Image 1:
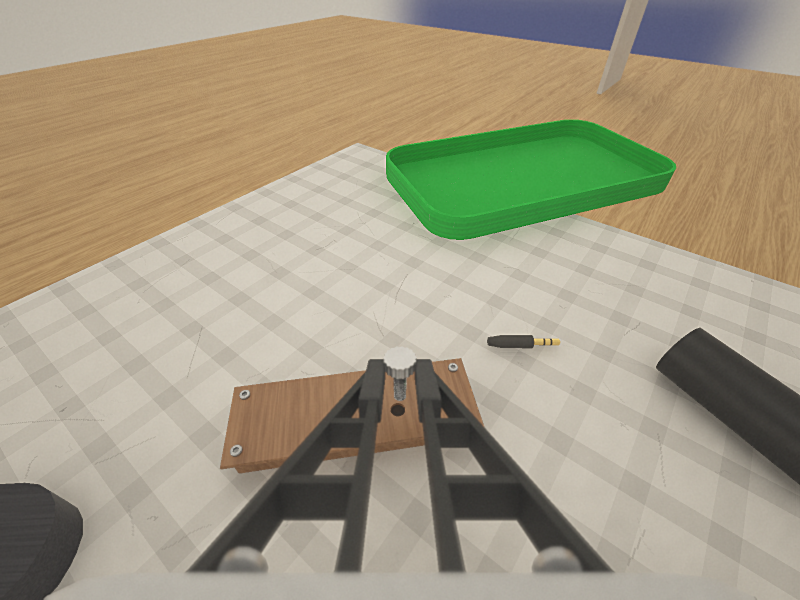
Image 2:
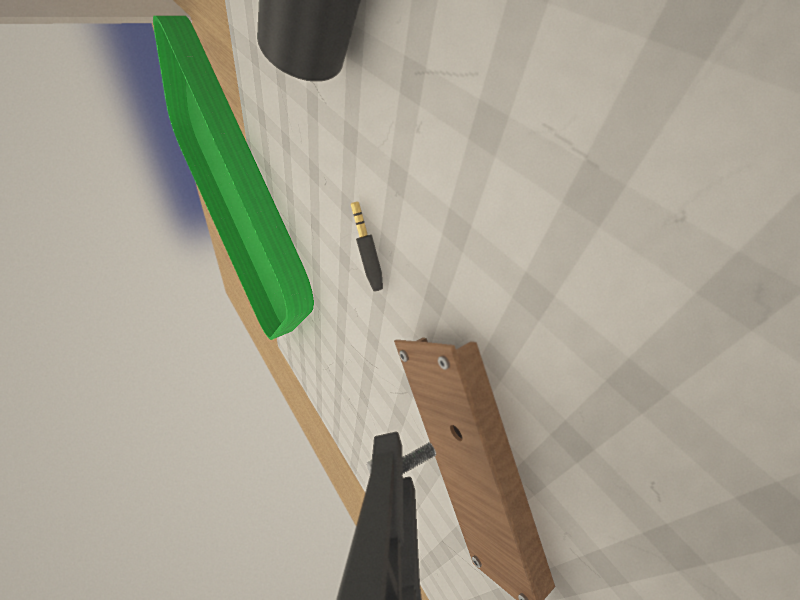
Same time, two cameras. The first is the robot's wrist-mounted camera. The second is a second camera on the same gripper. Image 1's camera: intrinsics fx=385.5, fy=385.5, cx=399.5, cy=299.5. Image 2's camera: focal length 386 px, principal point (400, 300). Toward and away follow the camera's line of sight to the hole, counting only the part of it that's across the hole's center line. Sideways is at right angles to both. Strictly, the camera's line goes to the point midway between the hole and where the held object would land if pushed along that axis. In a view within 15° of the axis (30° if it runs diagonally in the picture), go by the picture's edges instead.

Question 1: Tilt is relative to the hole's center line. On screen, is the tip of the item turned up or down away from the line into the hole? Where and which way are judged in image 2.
down
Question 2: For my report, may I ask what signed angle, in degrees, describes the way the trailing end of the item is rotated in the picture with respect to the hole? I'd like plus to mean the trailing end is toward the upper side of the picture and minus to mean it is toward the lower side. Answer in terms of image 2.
+5°
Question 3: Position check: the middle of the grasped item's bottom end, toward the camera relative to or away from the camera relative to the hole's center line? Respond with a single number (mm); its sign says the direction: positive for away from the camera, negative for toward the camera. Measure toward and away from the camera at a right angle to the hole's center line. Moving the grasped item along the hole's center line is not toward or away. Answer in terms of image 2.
-1
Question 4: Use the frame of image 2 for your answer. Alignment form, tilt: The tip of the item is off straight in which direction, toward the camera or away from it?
The tip is off straight by 6° toward the camera.
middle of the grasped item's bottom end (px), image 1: (400, 396)
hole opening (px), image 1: (397, 409)
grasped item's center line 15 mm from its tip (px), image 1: (399, 369)
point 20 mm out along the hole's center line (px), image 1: (397, 382)
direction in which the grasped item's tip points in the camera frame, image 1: [0.00, 0.81, 0.58]
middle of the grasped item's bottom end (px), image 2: (432, 448)
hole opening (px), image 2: (456, 433)
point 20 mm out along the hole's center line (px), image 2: (410, 465)
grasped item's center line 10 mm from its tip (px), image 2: (406, 463)
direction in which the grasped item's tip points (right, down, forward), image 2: [0.87, -0.34, 0.35]
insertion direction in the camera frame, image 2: [0.80, -0.35, 0.48]
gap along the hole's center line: 11 mm
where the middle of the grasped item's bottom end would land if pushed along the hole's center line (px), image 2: (456, 431)
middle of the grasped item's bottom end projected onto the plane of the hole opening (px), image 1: (400, 411)
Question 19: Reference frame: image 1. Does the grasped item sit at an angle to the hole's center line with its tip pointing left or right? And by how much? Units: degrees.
0 deg
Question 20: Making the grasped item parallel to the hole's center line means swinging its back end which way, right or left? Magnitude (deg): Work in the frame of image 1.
0 deg
